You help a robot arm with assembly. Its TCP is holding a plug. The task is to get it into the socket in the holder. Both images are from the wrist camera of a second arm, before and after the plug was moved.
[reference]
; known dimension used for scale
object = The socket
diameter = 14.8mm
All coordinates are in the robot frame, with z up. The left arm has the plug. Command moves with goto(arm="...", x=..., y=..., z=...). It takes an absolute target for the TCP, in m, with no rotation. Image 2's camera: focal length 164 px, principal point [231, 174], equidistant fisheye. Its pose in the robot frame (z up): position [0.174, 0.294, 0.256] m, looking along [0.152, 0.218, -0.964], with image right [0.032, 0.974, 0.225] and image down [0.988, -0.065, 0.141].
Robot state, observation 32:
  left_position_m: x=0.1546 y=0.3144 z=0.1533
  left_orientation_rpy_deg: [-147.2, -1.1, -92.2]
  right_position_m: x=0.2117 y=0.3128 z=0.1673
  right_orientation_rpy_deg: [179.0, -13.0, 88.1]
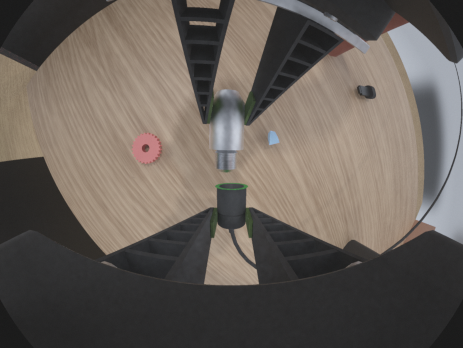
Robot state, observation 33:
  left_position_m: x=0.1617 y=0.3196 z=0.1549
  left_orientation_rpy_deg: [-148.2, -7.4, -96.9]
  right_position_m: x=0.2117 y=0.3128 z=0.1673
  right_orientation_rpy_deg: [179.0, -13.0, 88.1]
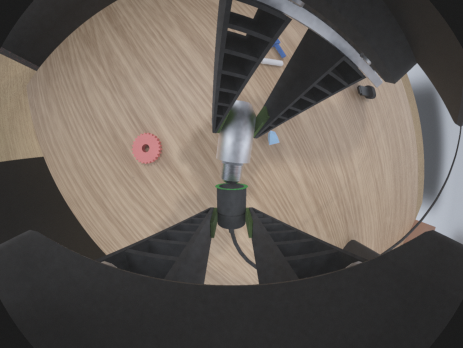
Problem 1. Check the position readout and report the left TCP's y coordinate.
0.3196
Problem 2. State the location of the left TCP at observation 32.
x=0.1546 y=0.3144 z=0.1533
